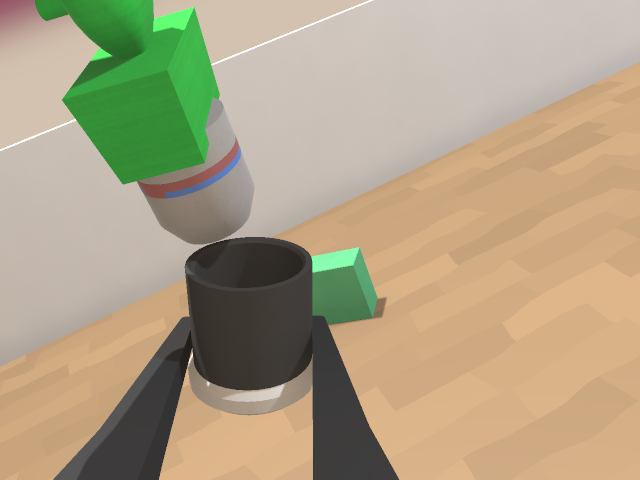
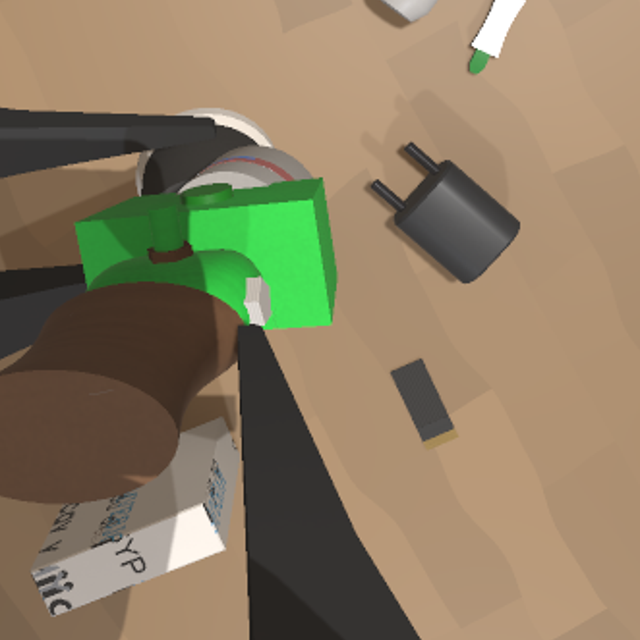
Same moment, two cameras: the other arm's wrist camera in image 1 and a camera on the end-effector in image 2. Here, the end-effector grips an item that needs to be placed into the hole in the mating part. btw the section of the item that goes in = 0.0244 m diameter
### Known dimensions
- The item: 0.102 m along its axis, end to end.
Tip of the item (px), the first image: (215, 220)
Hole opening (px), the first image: (249, 261)
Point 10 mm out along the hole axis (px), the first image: (247, 220)
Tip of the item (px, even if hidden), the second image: (266, 200)
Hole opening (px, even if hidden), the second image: (209, 241)
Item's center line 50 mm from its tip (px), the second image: (190, 284)
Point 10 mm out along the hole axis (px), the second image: (209, 267)
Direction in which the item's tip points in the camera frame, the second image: [0.24, -0.24, 0.94]
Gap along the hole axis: 5.0 mm
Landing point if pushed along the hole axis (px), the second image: (265, 188)
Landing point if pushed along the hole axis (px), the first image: (216, 239)
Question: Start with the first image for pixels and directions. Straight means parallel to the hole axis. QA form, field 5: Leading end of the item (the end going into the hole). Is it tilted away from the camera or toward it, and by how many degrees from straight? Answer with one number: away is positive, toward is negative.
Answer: 12°
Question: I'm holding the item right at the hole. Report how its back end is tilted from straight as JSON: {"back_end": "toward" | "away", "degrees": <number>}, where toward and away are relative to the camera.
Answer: {"back_end": "toward", "degrees": 12}
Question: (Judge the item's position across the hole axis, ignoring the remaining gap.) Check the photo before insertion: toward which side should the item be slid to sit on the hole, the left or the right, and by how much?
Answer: The right, 7.4 mm
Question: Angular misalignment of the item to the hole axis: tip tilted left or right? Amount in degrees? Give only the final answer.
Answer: Right, 17 deg
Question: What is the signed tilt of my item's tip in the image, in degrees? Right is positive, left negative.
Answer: 17°
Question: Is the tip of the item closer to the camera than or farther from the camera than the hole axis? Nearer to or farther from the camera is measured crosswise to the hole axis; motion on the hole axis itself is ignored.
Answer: Farther
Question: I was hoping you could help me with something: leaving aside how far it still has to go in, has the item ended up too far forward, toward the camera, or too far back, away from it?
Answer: back
